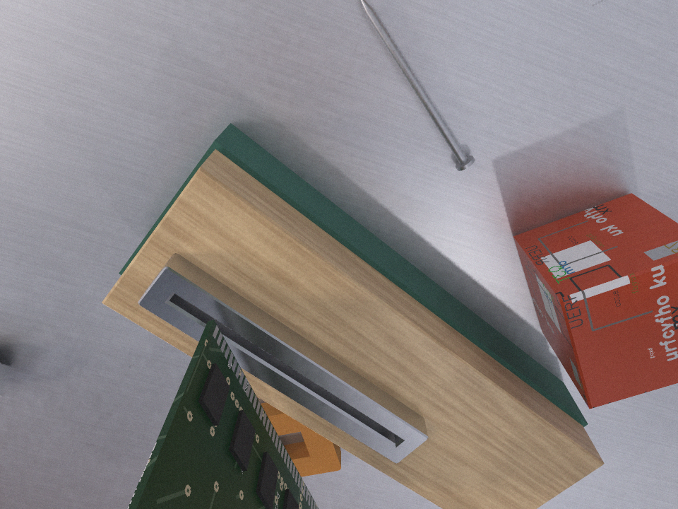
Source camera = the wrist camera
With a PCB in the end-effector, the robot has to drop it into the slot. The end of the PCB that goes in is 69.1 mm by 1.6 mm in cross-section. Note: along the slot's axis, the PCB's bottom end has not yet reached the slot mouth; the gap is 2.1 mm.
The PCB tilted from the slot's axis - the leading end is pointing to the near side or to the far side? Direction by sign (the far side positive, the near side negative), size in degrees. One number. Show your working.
If it were straight, the PCB would be seen about 46° from end-on
It's seen about 48° from end-on
Its tail end leans 48 - 46 = 2° to the far side, so its leading end points to the near side
=> -2

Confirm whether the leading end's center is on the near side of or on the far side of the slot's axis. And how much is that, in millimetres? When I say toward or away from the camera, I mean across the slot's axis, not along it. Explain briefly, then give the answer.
Leading end at (269, 425), slot at (294, 376)
Gap along the axis ≈ 2.1 mm
Pushed straight in, it lands at (270, 419)
Its miss has a component of 45.2 px to the far side
Scale that way ≈ 3.04 px/mm
Offset = 45.2 / 3.04 = 14.9 mm
=> 14.9 mm to the far side

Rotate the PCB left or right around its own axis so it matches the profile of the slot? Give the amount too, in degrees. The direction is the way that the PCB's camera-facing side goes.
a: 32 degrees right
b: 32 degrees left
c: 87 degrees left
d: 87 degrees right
b
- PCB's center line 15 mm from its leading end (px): (260, 477)
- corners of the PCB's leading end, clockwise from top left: (210, 325), (216, 323), (317, 504), (311, 505)
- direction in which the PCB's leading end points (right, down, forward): [0.03, -0.48, 0.88]
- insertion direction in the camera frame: [0.00, -0.45, 0.89]
